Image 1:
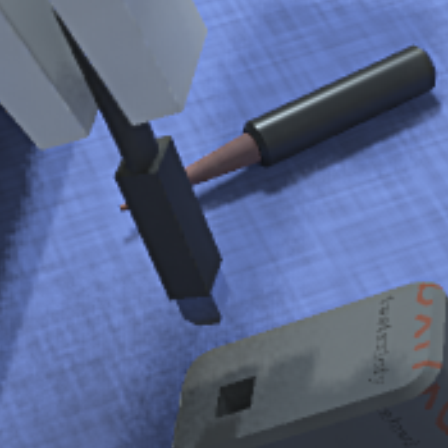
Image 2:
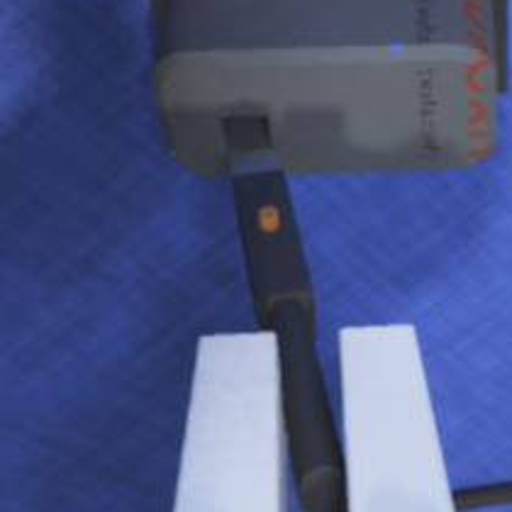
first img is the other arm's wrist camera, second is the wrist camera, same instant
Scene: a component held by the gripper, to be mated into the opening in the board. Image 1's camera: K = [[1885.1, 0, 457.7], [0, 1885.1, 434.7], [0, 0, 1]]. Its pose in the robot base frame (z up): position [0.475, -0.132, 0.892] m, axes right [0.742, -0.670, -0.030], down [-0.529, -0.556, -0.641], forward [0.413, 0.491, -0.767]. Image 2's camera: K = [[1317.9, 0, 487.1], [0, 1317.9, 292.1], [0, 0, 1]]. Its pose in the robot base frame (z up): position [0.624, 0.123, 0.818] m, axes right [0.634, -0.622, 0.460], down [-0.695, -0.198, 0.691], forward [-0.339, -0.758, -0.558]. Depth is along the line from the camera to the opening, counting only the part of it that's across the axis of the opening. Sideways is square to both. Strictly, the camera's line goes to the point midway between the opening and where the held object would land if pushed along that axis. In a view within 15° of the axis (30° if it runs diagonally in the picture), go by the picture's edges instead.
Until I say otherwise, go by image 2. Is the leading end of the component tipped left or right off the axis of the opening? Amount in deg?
left, 11°
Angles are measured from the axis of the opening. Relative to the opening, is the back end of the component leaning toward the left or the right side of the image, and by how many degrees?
Toward the right side, 11 degrees
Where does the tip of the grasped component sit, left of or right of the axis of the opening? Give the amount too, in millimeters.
right, 1.1 mm
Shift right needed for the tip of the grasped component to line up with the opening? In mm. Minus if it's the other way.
-1.1
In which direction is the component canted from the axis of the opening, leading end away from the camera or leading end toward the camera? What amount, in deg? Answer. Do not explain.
away, 9°
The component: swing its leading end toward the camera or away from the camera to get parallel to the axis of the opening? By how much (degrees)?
toward, 9°
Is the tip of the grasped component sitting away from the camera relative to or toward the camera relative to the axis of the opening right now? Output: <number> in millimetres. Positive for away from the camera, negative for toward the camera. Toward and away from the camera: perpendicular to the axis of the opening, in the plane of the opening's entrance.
-5.6
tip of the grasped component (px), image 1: (212, 317)
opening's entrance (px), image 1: (235, 397)
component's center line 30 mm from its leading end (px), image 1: (134, 136)
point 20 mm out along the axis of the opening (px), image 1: (153, 305)
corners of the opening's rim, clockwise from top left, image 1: (219, 387), (255, 375), (251, 407), (214, 419)
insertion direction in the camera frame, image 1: [0.45, 0.58, 0.67]
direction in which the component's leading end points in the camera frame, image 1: [0.24, 0.71, 0.66]
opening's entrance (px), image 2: (247, 132)
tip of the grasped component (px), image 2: (253, 163)
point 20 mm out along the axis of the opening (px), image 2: (234, 253)
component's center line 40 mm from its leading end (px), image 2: (307, 413)
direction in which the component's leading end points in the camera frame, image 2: [-0.25, -0.68, 0.69]
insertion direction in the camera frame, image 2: [-0.04, -0.78, 0.63]
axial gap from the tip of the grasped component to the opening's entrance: 10.6 mm
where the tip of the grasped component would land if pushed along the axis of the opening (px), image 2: (259, 102)
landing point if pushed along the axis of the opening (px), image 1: (253, 364)
